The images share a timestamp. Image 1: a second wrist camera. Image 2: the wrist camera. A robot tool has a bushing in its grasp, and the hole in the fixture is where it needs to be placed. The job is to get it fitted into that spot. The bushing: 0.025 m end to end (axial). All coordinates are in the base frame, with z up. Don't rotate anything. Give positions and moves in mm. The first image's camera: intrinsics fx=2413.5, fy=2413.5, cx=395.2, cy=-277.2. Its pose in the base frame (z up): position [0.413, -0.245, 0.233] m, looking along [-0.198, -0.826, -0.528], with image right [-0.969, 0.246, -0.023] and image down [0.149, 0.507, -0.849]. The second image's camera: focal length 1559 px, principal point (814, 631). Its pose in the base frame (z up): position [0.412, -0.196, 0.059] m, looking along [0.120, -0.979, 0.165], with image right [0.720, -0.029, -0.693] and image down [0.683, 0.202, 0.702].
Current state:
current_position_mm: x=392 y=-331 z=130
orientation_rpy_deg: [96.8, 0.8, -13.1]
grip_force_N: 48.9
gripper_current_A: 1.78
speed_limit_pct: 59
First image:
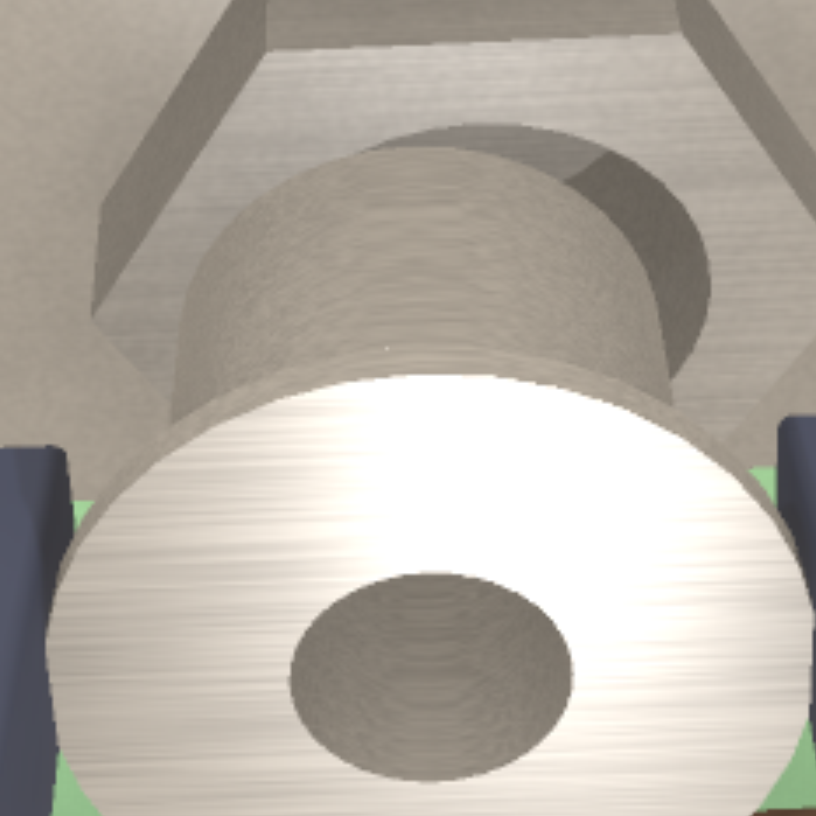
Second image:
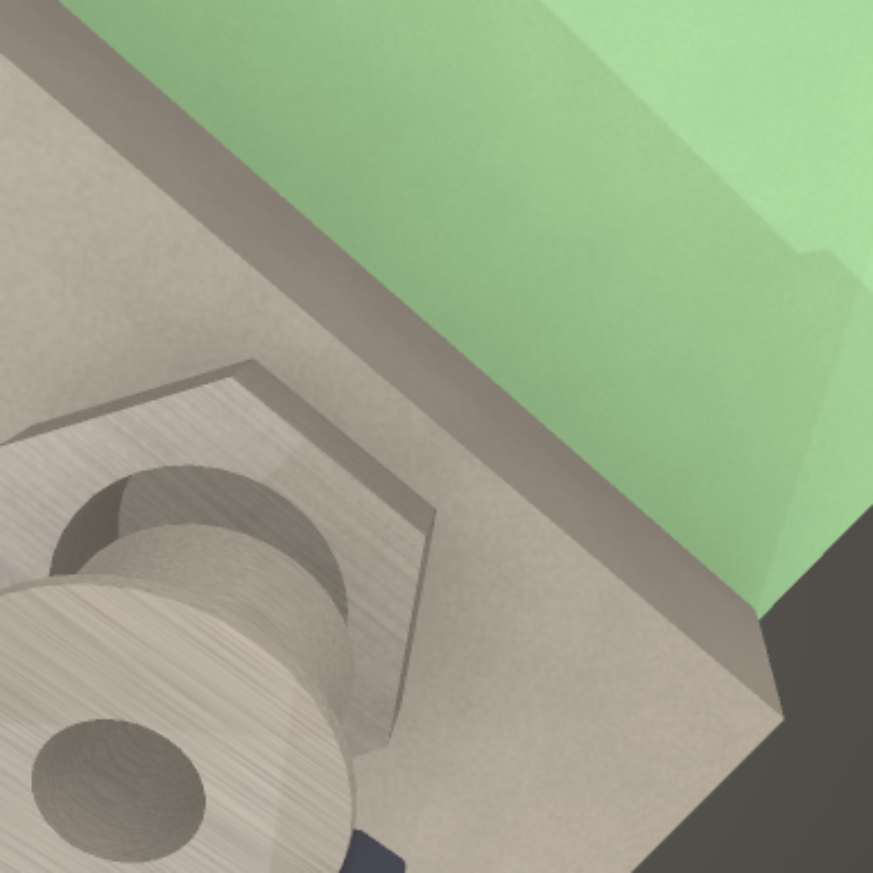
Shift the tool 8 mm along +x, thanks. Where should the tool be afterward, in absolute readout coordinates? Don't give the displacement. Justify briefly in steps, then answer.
Now at x=392 y=-331 z=130
Move by x=8 y=0 z=0
x: 392 + 8 = 400
y: -331 + 0 = -331
z: 130 + 0 = 130
Answer: x=400 y=-331 z=130
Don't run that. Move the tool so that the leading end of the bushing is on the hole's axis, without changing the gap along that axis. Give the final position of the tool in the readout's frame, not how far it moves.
x=388 y=-330 z=128
